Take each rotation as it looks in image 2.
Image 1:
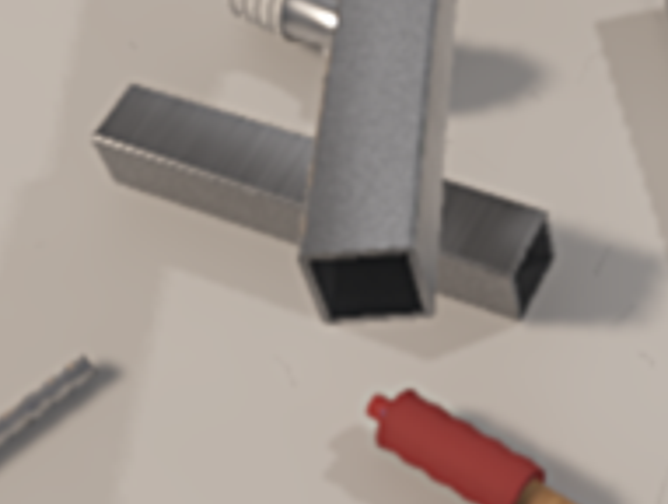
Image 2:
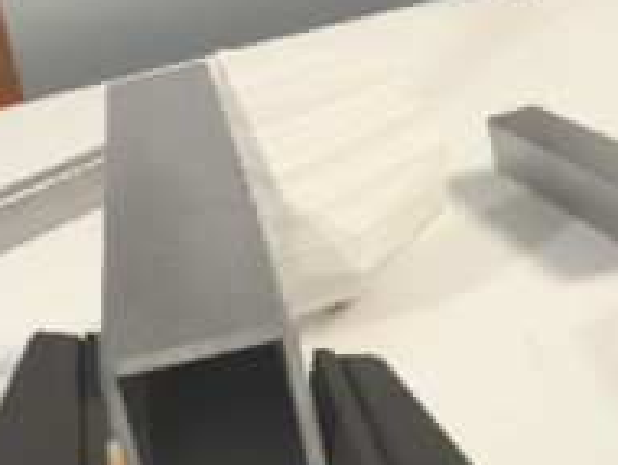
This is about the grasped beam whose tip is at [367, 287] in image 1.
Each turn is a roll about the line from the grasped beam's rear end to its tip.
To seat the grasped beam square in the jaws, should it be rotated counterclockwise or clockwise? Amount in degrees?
19.5° clockwise
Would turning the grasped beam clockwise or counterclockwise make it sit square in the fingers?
clockwise
